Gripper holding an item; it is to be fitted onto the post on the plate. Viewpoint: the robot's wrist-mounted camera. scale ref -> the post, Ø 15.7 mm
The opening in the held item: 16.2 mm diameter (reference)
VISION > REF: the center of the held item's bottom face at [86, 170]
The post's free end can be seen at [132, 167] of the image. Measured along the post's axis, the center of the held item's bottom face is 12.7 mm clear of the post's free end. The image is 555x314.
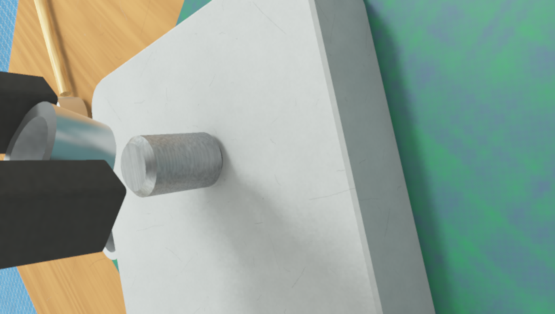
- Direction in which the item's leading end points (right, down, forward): [0.62, 0.29, 0.73]
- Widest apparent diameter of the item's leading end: 102 px
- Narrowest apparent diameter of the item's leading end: 48 px
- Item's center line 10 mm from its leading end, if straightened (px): [39, 175]
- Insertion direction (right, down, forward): [0.68, -0.08, 0.73]

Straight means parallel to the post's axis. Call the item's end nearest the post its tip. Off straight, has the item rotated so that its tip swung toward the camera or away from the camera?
Away from the camera

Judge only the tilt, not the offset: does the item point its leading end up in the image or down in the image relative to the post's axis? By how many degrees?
Down, 21 deg

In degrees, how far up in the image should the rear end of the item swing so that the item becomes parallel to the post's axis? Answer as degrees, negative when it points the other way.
-21

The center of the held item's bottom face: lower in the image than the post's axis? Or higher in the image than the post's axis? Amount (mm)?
Higher, 0.3 mm

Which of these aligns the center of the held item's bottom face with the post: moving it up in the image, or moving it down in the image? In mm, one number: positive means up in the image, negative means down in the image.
-0.3
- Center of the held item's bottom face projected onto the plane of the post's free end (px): [137, 165]
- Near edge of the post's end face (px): [145, 165]

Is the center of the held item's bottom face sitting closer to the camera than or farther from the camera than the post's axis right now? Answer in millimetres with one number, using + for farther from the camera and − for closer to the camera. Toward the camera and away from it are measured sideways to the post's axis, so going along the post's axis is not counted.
-2.5

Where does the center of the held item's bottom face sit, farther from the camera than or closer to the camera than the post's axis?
Closer
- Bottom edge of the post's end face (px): [135, 191]
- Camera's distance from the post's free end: 11.8 cm
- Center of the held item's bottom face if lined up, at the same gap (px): [82, 172]
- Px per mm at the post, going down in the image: 4.0
